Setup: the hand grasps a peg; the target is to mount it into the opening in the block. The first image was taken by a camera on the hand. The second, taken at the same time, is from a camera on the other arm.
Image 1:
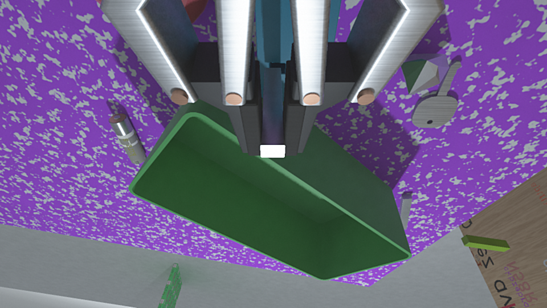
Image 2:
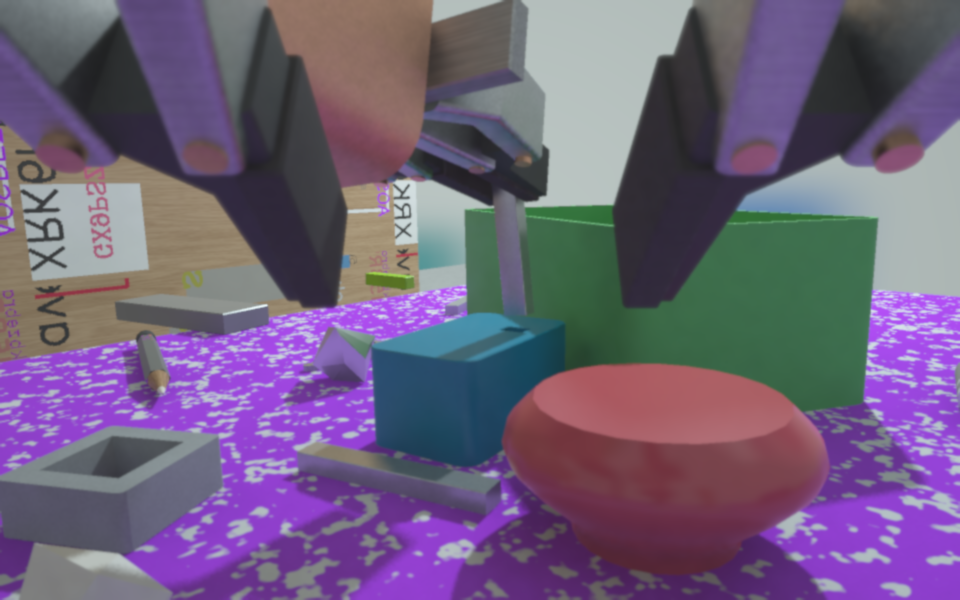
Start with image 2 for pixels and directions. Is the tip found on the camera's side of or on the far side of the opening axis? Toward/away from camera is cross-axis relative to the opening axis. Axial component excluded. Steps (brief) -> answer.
Image 2: tip at (519, 313), opening at (514, 329)
Image 1: tip at (272, 73), opening at (277, 68)
Let g be the gap along the axis, d the offset away from image 2's camera, and s the offset to the right in image 2
s ≈ 1.8 mm
In image 2 it looks 5.3 mm out along the axis: 0.98 g + 0.21 d = 5.3
In image 1 it looks -2.0 mm across the axis (right is positive): 0.63 d - 0.78 s = -2.0
Solving: g = 5.6 mm, d = -0.9 mm
Answer: Camera's side
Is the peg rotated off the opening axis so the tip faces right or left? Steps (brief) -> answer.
Tip at (519, 313)
30 mm back along its center line: (511, 226)
If it were straight, that would be at (518, 225)
The difference has a component of 7.4 px left
At about 2.98 px/mm, that's 7.4 / 2.98 = 2.5 mm
Its tail end leans asin(2.5 / 30) = 5° that way, so its tip points right
Answer: Right
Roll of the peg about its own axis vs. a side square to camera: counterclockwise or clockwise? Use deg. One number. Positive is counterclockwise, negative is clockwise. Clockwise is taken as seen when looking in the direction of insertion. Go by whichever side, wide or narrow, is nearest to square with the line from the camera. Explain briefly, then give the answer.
Across its tip, its midline runs from (508, 313) to (530, 313)
Square to the camera, that would run from (506, 315) to (532, 312)
So it's rolled about 31° clockwise
Answer: -31
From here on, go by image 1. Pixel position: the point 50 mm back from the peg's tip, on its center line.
(272, 130)
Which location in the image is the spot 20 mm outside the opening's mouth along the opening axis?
(274, 86)
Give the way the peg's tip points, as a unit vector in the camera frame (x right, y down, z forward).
[0.00, -0.70, 0.72]
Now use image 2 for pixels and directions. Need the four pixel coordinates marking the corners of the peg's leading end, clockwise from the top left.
(503, 315), (512, 312), (534, 312), (526, 315)
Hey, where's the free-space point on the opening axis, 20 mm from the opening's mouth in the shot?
(513, 271)
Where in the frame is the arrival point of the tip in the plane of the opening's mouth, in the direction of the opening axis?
(519, 329)
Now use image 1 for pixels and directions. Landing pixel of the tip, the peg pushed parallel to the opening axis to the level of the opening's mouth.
(273, 68)
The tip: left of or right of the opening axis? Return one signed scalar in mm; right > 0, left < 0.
-2.0
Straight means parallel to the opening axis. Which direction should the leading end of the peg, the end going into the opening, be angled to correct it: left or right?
right
